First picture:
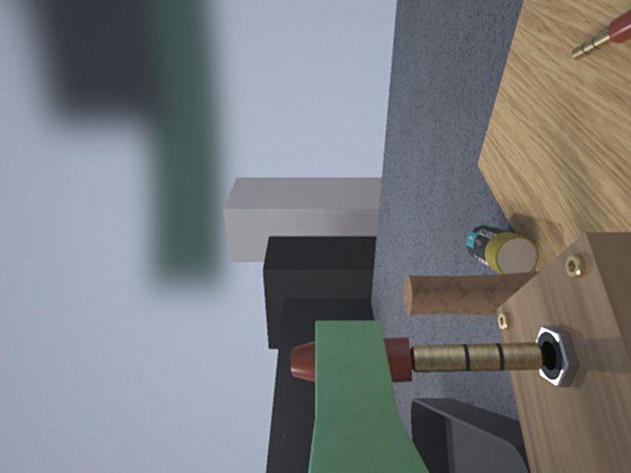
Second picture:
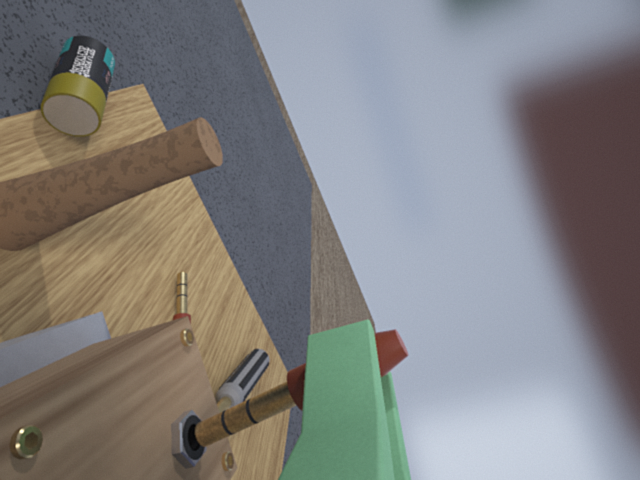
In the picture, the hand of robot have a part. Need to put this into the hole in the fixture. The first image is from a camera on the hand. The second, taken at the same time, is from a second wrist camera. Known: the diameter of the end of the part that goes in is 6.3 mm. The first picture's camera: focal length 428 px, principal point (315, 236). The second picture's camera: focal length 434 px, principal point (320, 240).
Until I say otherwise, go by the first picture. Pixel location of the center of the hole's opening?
(548, 355)
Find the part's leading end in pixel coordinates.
(541, 355)
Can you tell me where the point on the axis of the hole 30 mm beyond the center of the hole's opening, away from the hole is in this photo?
(420, 355)
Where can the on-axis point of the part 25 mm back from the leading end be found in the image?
(431, 358)
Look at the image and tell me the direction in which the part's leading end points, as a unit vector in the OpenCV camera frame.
[0.98, -0.07, -0.17]
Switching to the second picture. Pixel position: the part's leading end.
(199, 435)
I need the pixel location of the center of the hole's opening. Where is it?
(194, 437)
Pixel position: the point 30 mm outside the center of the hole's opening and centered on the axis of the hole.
(299, 412)
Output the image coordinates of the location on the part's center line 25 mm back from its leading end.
(280, 398)
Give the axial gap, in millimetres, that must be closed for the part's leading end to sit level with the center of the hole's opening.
1.7 mm
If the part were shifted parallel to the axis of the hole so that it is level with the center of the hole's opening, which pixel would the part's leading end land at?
(194, 436)
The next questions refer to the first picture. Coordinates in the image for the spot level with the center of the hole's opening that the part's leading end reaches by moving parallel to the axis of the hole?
(548, 355)
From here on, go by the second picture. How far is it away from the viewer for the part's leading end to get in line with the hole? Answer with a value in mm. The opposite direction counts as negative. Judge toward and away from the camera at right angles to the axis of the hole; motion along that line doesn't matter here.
+0.1
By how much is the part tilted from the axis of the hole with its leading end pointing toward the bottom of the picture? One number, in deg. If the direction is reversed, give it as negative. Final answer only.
+10
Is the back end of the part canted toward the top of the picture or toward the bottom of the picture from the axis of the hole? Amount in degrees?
10 deg up
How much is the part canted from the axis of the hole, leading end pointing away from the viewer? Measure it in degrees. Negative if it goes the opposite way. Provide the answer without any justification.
+3
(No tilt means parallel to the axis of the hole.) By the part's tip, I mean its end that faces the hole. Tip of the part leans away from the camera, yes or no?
Yes
